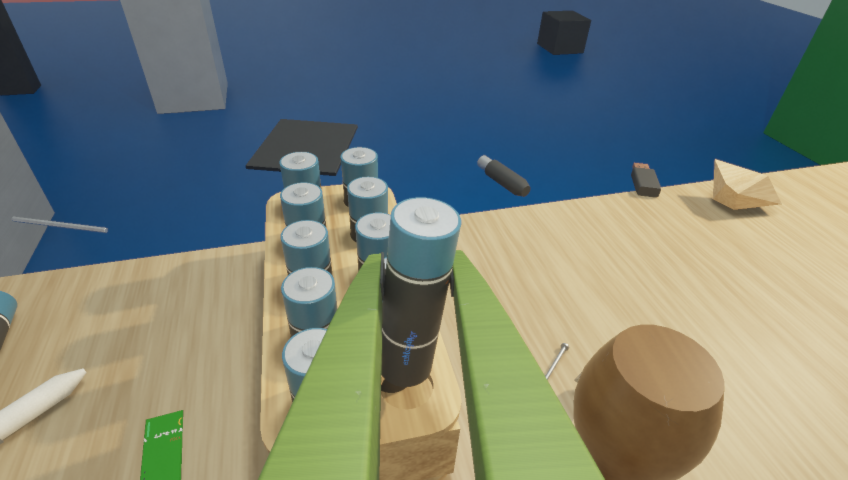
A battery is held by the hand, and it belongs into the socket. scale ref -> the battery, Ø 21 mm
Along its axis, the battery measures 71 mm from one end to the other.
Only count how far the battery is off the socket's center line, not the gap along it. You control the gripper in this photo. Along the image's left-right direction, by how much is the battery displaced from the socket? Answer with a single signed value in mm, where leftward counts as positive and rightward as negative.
+0.9 mm

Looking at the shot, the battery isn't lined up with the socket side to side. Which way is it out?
Left

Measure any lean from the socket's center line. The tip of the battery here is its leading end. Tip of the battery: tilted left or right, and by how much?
Left by 5°

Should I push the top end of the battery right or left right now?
Left
